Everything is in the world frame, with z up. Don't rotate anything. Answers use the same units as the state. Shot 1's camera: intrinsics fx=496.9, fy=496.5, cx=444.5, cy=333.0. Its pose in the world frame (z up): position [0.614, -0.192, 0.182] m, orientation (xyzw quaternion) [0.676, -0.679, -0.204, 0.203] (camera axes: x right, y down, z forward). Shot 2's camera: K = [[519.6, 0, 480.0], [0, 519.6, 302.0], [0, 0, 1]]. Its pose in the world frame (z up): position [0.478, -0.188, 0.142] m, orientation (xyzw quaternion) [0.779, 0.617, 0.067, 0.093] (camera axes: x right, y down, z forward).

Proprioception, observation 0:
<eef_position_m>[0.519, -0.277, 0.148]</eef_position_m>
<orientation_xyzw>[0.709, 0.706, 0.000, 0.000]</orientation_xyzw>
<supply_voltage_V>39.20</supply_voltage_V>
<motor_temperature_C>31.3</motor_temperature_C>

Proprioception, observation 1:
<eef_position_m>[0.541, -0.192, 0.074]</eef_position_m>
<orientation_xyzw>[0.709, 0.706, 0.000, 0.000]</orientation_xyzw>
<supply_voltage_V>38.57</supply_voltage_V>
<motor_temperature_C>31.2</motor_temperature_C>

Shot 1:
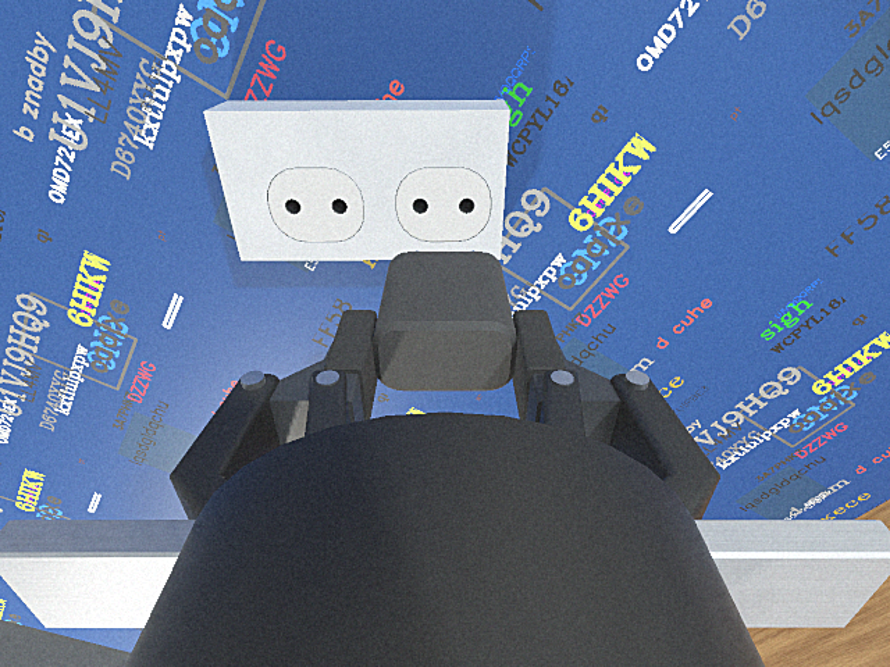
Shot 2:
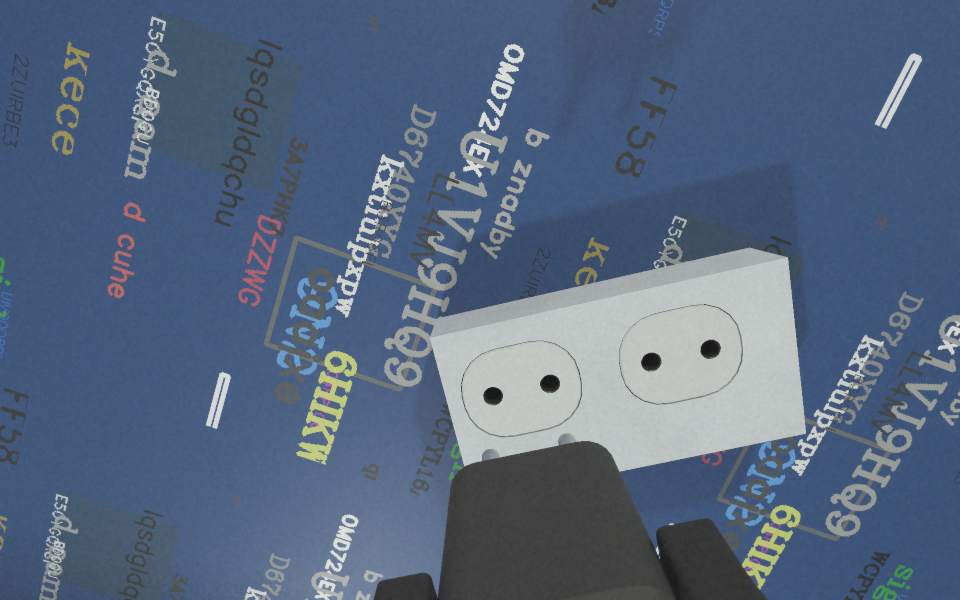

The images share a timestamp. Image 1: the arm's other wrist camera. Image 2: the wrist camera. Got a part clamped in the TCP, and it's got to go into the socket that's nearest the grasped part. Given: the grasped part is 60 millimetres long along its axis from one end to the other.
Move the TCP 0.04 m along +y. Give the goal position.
[0.541, -0.152, 0.074]
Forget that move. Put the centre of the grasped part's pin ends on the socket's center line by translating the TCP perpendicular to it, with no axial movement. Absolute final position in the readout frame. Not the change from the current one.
[0.544, -0.191, 0.074]
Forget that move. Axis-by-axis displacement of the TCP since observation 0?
[0.022, 0.085, -0.074]
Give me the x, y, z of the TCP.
[0.541, -0.192, 0.074]
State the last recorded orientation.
[0.709, 0.706, 0.000, 0.000]
